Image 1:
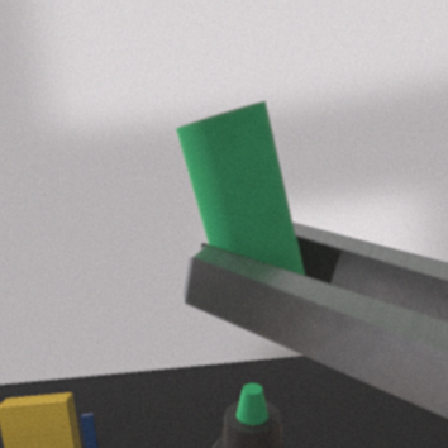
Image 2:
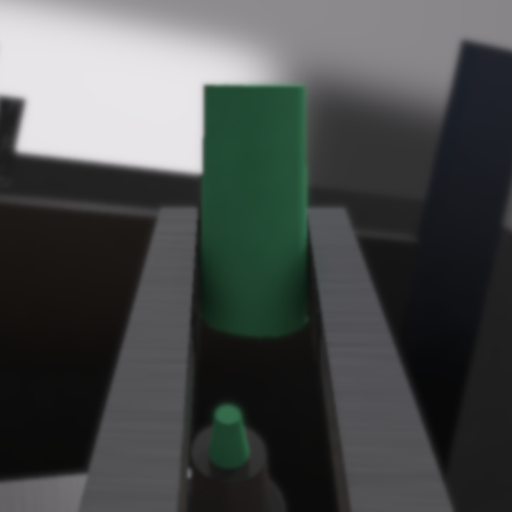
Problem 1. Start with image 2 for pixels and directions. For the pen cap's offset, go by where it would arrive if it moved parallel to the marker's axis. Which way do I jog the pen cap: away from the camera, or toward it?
away
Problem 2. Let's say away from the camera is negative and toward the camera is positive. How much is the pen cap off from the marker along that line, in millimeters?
+2 mm
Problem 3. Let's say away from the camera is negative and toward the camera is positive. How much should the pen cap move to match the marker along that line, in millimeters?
-2 mm
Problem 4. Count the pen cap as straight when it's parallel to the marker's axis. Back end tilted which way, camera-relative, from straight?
Away from the camera.
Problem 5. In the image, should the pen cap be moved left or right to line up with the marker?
Left
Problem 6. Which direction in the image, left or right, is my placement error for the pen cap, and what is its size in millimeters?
Right, 5 mm
